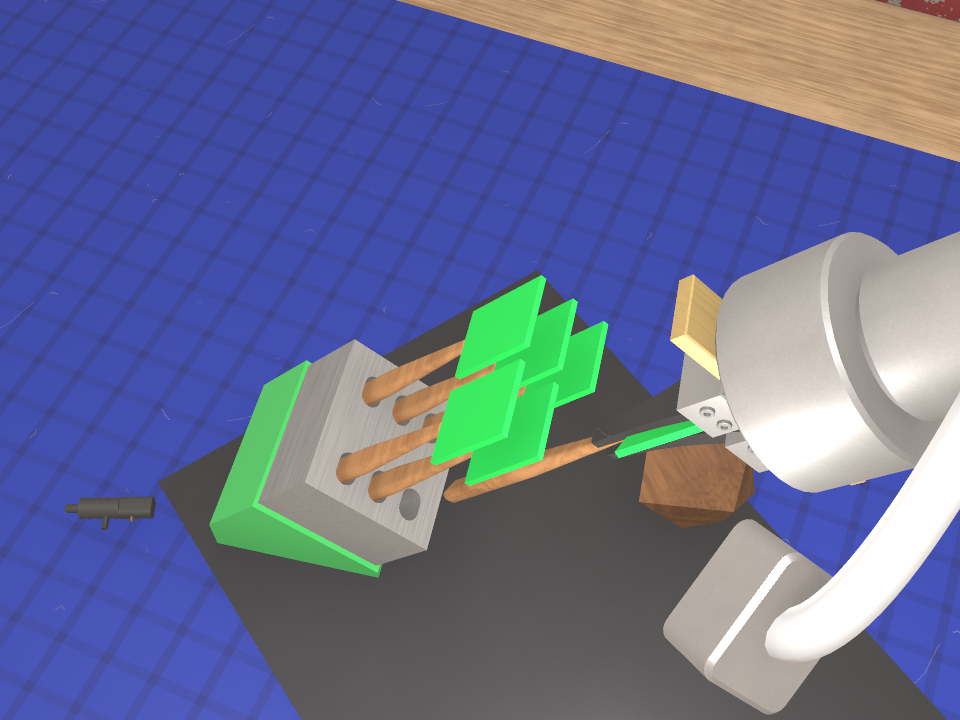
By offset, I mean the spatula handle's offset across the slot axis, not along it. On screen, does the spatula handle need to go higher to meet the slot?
Yes

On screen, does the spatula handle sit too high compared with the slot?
No

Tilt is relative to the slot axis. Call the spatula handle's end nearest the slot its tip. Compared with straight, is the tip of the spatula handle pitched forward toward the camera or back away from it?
The tip is pitched forward toward the camera.

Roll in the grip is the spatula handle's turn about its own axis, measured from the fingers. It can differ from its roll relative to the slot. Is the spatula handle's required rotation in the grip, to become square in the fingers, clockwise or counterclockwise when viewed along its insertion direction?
Counterclockwise

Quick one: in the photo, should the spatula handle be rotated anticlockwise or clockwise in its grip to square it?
It should be rotated anticlockwise in its grip.

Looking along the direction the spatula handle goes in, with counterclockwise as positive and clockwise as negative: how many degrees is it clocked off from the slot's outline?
-27.2°

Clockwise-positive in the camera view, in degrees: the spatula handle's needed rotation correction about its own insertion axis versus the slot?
-27.2°

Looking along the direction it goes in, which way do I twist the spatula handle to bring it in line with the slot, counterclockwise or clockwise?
Twist it 27.2° counterclockwise.
